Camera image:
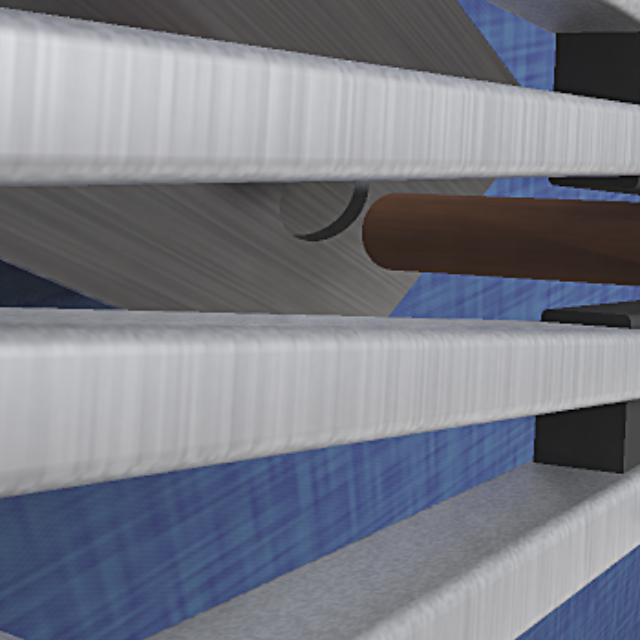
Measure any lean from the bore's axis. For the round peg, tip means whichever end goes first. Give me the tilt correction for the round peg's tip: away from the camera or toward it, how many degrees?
Toward the camera, 7°
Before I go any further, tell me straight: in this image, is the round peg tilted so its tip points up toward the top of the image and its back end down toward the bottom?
No
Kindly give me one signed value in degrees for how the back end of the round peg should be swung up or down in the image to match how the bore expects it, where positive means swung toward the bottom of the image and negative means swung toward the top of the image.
+16°
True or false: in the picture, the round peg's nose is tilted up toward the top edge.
False
